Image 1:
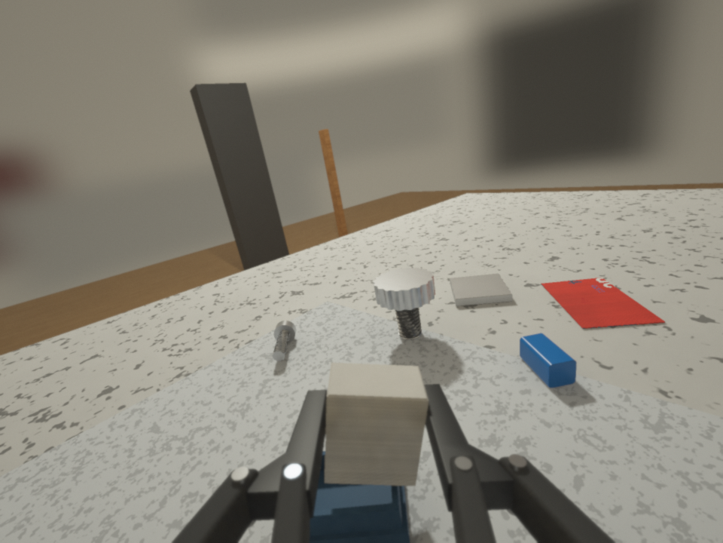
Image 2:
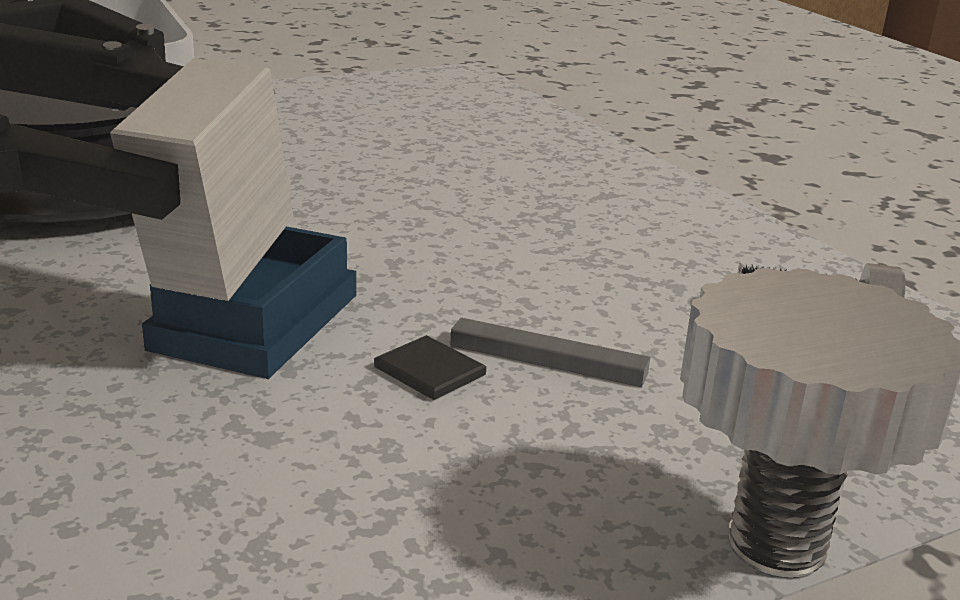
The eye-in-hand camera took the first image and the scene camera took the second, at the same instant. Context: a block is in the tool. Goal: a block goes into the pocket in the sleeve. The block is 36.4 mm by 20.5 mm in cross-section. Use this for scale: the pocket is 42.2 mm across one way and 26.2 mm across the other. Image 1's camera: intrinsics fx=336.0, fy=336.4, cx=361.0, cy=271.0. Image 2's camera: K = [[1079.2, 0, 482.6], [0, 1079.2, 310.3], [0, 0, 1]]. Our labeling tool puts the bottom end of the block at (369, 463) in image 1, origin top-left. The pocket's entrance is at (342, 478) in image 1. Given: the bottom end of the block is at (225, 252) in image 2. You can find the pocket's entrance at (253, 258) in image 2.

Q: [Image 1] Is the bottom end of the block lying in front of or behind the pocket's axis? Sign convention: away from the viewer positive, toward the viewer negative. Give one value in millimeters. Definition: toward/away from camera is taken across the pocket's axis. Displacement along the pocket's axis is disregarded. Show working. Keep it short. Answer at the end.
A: Image 1: bottom at (369, 463), pocket at (342, 478)
Image 2: bottom at (225, 252), pocket at (253, 258)
Let g be the gap along the axis, d the offset away from image 1's camera, and s the offset to the right in image 1
s ≈ 12.6 mm
In image 1 it looks 1.5 mm out along the axis: 0.65 g + 0.76 d - 0.04 s = 1.5
In image 2 it looks 1.8 mm out along the axis: 0.91 g - 0.12 d - 0.39 s = 1.8
Solving: g = 6.9 mm, d = -3.3 mm
Answer: -3.3
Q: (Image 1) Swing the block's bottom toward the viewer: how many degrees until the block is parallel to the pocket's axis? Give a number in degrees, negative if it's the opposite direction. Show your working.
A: Bottom at (369, 463)
30 mm back along its center line: (374, 406)
If it were straight, that would be at (357, 407)
The difference has a component of 2.8 px toward the viewer
At about 1.78 px/mm, that's 2.8 / 1.78 = 1.6 mm
Its back end leans asin(1.6 / 30) = 3° that way, so its bottom points away from the viewer
Answer: 3
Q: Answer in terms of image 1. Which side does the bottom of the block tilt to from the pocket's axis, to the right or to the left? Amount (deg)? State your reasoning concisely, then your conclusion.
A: Bottom at (369, 463)
30 mm back along its center line: (374, 406)
If it were straight, that would be at (357, 407)
The difference has a component of 16.4 px to the right
At about 2.52 px/mm, that's 16.4 / 2.52 = 6.5 mm
Its back end leans asin(6.5 / 30) = 13° that way, so its bottom points to the left
Answer: 13 degrees left
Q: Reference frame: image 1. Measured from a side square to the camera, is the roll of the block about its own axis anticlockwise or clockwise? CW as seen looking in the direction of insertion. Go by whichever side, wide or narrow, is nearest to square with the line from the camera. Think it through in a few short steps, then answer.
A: Across its bottom, its midline runs from (328, 461) to (409, 464)
Square to the camera, that would run from (328, 458) to (410, 468)
So it's rolled about 6° anticlockwise
Answer: Anticlockwise
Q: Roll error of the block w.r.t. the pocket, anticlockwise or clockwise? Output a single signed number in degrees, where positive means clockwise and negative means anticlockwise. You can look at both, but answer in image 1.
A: -2
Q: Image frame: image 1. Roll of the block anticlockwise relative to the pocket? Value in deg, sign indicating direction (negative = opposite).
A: 2
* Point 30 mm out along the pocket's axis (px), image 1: (328, 424)
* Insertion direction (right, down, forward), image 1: [0.17, 0.93, 0.33]
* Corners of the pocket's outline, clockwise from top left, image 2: (164, 280), (249, 222), (334, 238), (258, 300)
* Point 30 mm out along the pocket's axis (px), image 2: (248, 149)
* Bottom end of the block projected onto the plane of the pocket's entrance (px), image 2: (227, 277)
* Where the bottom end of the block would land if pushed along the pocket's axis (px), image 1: (371, 475)
